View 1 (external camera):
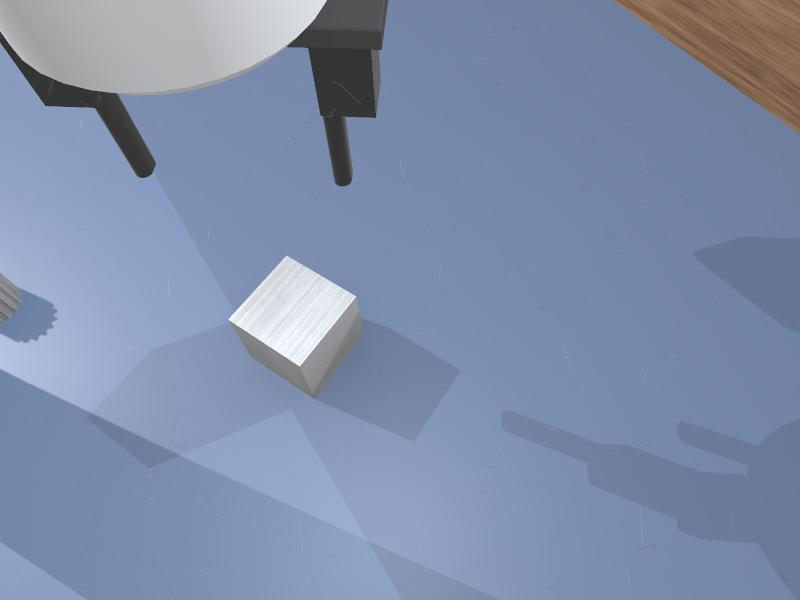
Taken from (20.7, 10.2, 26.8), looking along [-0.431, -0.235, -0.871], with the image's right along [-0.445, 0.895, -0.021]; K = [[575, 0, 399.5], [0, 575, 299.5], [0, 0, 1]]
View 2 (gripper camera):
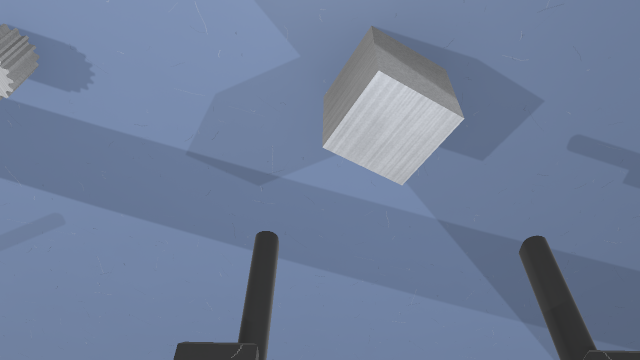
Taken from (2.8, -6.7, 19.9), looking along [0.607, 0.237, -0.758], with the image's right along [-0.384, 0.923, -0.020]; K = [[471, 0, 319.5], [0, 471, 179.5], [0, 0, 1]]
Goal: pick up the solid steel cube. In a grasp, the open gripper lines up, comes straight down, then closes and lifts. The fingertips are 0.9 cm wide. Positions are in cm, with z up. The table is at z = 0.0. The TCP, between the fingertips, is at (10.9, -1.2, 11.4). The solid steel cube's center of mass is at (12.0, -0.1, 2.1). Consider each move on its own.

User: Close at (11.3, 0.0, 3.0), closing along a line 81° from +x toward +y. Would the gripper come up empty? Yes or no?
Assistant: No

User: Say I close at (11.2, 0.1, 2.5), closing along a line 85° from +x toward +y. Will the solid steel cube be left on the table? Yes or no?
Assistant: No

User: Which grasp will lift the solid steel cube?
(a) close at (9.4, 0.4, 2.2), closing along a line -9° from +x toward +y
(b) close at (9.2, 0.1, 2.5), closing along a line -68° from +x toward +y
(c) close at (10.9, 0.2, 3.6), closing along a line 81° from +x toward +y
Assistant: (c)
